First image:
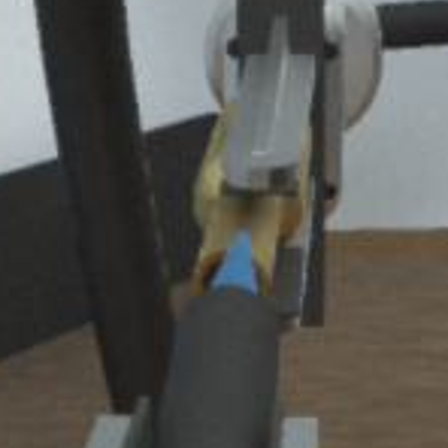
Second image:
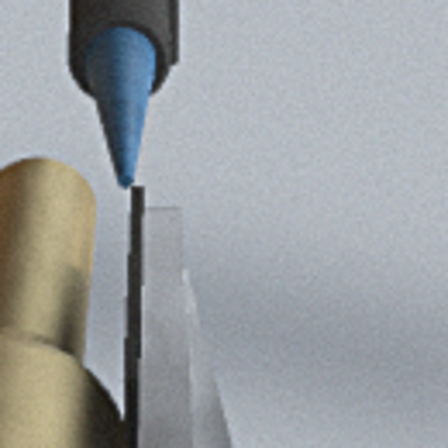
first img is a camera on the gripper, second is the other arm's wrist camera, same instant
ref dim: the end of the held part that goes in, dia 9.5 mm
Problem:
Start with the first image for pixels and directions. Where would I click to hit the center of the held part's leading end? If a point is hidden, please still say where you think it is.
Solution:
(241, 236)

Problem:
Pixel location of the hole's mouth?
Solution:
(230, 286)

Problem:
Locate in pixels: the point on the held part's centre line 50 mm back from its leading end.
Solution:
(222, 382)

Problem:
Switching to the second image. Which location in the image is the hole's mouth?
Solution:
(39, 208)

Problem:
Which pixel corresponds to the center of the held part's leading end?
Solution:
(125, 181)

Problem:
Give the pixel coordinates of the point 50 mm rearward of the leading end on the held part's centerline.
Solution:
(118, 16)

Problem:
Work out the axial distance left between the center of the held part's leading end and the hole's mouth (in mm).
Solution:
2.3 mm

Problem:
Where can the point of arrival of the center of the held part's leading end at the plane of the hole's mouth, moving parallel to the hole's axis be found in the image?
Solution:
(124, 190)

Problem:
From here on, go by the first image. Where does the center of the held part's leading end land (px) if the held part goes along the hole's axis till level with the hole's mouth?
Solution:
(242, 231)

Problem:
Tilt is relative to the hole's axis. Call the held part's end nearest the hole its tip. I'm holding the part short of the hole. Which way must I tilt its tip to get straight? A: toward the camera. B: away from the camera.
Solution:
B

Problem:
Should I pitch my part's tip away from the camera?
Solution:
Yes.

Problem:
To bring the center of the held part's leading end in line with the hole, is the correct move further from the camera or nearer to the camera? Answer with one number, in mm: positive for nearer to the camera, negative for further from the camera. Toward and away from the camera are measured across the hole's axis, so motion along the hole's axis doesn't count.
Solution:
-9.9

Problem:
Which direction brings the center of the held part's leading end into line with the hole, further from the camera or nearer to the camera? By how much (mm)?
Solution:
Further, 9.9 mm
